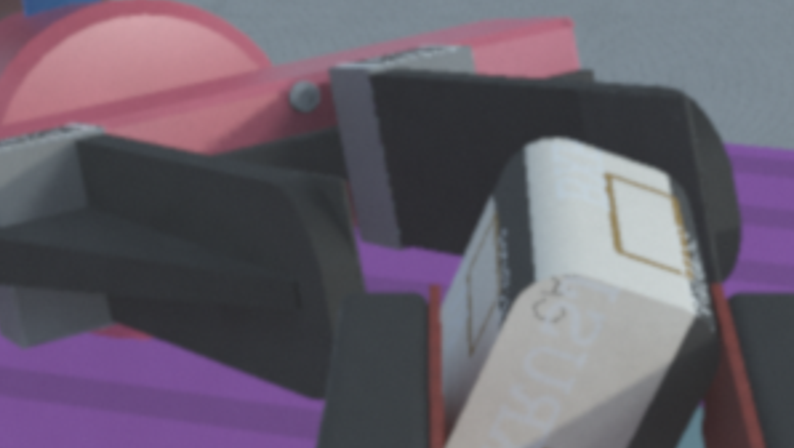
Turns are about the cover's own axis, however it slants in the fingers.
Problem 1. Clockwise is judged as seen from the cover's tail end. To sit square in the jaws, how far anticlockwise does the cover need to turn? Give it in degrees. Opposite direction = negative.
+20.9
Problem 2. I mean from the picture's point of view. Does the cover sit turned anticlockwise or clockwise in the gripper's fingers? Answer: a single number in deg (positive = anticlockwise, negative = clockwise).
-20.9
